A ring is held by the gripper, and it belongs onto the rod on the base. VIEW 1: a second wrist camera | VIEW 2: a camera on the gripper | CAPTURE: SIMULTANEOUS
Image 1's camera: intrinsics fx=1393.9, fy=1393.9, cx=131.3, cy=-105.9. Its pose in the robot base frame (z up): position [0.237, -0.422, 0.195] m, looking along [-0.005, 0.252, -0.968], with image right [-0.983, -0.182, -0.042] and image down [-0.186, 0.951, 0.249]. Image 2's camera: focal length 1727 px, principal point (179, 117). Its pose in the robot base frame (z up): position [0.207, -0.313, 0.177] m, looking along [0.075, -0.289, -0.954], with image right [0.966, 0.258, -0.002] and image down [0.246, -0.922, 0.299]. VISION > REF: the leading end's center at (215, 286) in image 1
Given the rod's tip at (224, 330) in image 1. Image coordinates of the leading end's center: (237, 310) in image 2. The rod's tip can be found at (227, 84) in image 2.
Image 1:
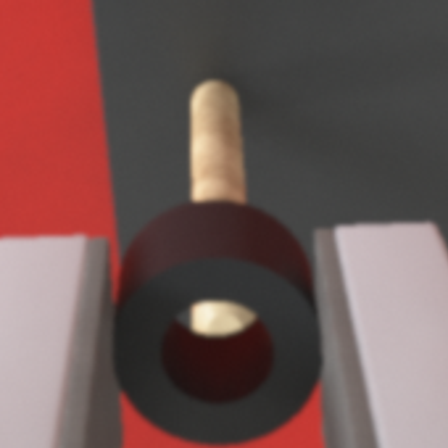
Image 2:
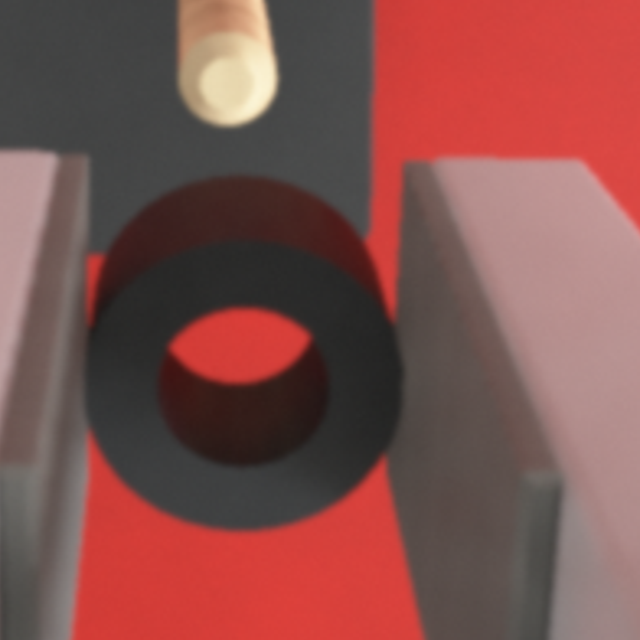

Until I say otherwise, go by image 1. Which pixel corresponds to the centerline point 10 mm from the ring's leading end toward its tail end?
(217, 346)
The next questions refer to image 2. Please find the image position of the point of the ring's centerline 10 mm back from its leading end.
(242, 380)
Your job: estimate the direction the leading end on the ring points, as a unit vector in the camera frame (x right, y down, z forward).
[0.00, -0.30, 0.95]
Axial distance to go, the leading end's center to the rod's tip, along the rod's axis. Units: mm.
11.4 mm
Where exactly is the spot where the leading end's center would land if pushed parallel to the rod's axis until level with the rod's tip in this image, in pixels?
(232, 244)
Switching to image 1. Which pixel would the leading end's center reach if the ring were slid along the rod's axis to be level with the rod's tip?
(213, 228)
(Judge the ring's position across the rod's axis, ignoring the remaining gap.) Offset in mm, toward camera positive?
11.7 mm
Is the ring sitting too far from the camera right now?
No
